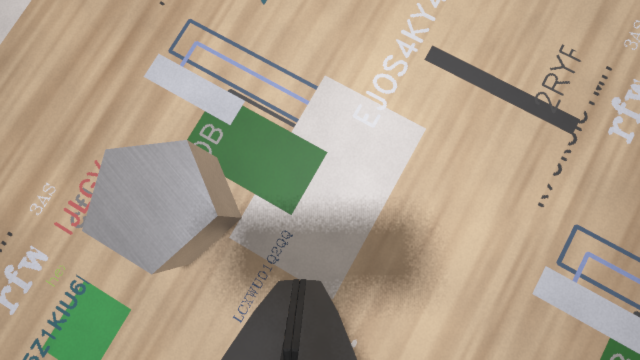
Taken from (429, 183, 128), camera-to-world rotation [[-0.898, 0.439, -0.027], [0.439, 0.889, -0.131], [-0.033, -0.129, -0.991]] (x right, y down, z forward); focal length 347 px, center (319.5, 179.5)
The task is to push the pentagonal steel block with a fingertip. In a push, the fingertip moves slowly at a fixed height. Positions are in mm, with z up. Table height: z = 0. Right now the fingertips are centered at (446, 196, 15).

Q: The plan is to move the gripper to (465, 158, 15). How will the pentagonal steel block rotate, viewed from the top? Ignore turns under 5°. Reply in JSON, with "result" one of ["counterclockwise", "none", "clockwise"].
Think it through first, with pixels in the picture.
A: The push goes from (300, 288) to (199, 205).
In the picture, it goes mostly left.
The center of mass is at (170, 203).
The push's line passes above the center of mass.
Pushing left, above the center of mass, turns it counterclockwise.
Answer: {"result": "counterclockwise"}

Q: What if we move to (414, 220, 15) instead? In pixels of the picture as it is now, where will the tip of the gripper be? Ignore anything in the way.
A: (427, 312)

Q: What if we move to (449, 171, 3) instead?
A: (265, 219)
